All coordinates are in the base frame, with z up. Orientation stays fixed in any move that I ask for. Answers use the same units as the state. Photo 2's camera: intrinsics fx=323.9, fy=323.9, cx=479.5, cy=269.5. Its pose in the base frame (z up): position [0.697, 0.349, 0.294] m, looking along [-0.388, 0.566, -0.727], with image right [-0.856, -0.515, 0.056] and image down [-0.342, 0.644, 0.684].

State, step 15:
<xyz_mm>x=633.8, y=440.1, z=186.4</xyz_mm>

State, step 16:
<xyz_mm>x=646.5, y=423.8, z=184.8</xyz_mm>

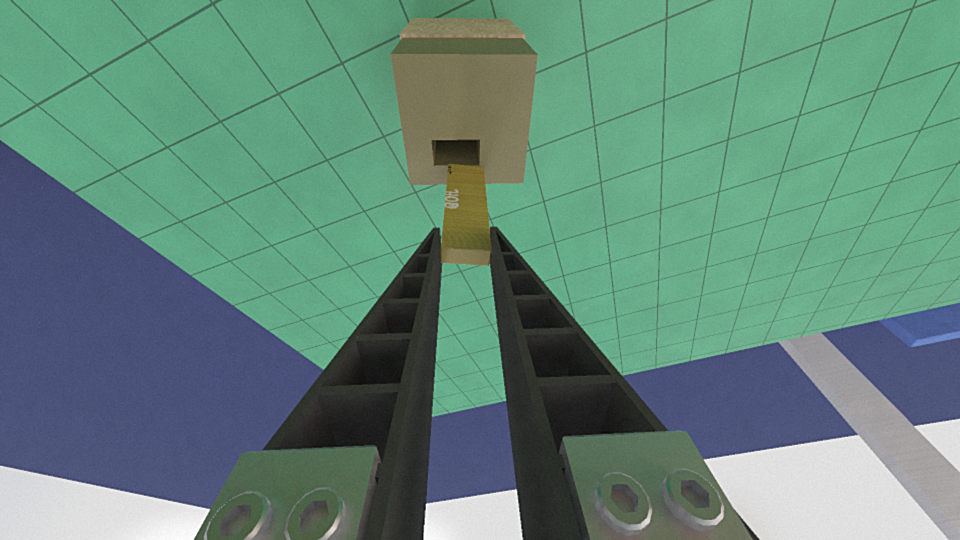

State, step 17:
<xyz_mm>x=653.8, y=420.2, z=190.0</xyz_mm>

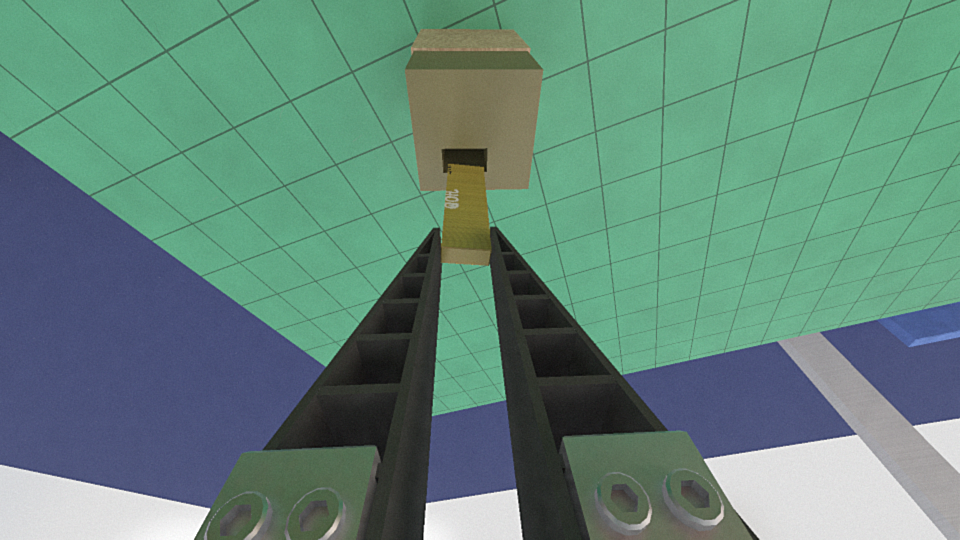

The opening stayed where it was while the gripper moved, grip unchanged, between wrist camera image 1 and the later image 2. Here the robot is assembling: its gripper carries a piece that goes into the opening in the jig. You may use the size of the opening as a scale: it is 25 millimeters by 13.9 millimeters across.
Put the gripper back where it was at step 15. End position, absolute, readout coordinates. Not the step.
x=633.8, y=440.1, z=186.4
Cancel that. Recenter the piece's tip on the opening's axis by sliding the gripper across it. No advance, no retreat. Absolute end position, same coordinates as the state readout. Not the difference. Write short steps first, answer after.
Now at x=653.8, y=420.2, z=190.0
Move by x=2.1, y=-3.3, z=0.0
x: 653.8 + 2.1 = 655.9
y: 420.2 - 3.3 = 416.9
z: 190.0 + 0.0 = 190.0
Final answer: x=655.9, y=416.9, z=190.0
